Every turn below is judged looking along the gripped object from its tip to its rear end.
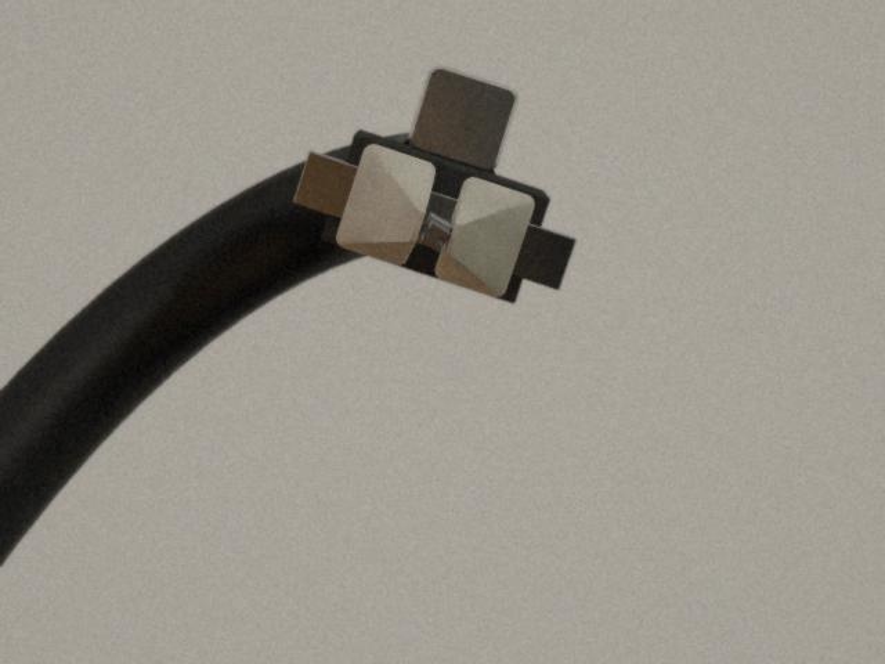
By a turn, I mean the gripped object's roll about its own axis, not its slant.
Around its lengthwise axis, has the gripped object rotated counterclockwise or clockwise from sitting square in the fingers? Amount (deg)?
13° clockwise
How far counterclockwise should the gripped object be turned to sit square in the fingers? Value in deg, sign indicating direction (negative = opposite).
13
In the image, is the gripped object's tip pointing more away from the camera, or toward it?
Toward
